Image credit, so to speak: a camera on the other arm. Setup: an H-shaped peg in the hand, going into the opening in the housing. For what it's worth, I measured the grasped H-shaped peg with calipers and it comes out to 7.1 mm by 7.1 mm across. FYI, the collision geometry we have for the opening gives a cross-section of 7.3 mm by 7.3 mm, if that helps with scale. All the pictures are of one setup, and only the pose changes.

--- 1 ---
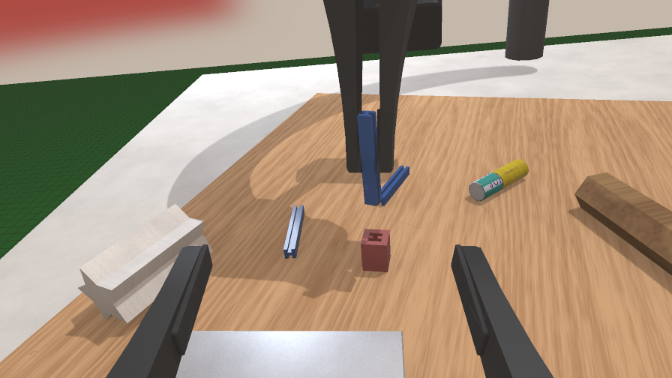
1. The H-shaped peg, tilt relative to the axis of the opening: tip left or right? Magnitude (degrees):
Right, 0.8°
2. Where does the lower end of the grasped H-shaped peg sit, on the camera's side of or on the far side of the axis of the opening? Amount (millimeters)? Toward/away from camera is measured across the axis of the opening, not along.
Far side, 0.1 mm
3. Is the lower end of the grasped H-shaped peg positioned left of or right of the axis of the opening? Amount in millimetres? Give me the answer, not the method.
0.0 mm
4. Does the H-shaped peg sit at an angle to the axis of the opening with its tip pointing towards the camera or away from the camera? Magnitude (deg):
Towards, 0.2°

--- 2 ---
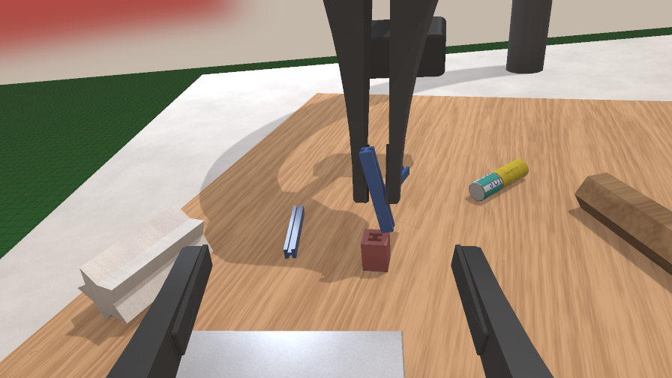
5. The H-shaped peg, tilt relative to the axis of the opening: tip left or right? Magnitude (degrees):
Right, 11.1°
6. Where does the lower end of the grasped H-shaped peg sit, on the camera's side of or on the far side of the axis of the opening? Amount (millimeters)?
Far side, 4.0 mm
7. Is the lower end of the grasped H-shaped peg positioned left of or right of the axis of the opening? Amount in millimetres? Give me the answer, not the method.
Right, 7.7 mm
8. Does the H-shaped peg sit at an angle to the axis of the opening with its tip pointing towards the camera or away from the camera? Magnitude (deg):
Towards, 2.0°

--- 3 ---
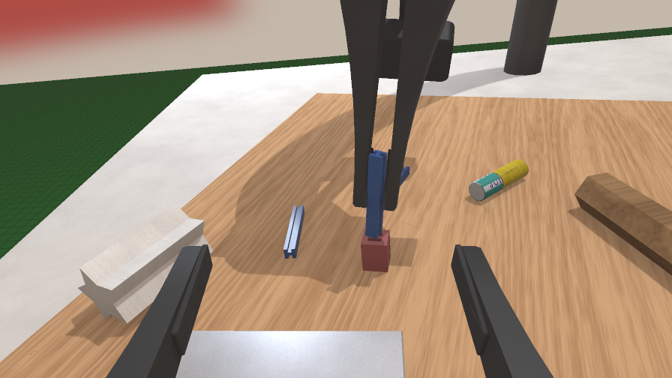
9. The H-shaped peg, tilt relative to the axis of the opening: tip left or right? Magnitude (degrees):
Left, 5.3°
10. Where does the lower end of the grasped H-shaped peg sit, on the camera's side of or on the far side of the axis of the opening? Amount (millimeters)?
Camera's side, 1.2 mm
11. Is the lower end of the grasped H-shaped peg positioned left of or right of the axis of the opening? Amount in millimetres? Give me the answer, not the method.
Left, 0.9 mm
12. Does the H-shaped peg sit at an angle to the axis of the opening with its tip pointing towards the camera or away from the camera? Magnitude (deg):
Away, 1.0°

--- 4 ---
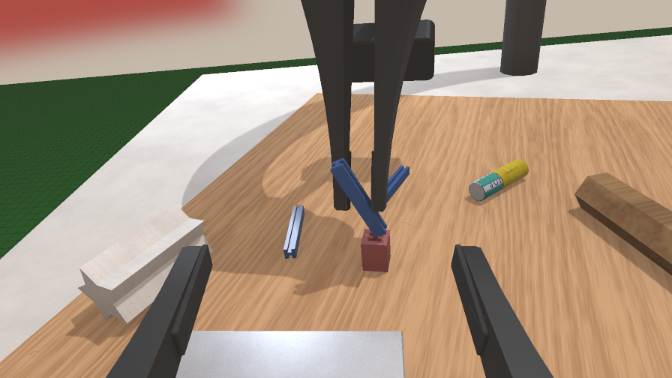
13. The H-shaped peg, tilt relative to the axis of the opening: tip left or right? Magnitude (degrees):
Right, 24.2°
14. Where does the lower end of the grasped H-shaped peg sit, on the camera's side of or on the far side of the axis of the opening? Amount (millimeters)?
Camera's side, 0.3 mm
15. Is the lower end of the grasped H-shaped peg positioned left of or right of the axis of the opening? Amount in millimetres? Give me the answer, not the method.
Right, 3.6 mm
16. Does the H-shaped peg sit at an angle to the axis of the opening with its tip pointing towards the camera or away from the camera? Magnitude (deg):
Away, 4.5°

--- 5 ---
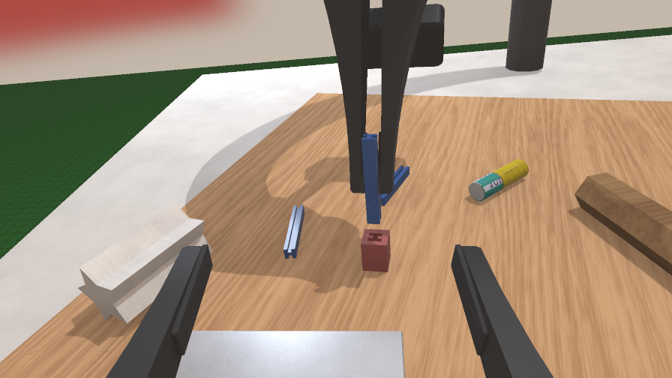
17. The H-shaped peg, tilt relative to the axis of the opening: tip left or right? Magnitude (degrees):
0.0°
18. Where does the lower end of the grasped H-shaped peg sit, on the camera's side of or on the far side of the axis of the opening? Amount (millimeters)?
0.0 mm
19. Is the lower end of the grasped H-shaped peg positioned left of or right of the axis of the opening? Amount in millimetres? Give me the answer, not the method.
0.0 mm
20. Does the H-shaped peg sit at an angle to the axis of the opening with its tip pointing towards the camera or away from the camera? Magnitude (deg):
0.0°
